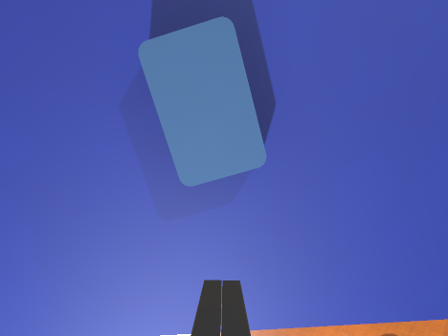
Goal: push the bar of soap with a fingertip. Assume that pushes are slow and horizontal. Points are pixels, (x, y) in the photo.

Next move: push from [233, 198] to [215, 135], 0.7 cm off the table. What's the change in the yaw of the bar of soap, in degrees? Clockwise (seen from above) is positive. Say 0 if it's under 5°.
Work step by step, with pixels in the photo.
In the photo, it goes mostly up.
The center of mass is at [206, 107].
The push's line passes through the center of mass.
Pushing up, through the center of mass, slides it with almost no turn.
Answer: 0
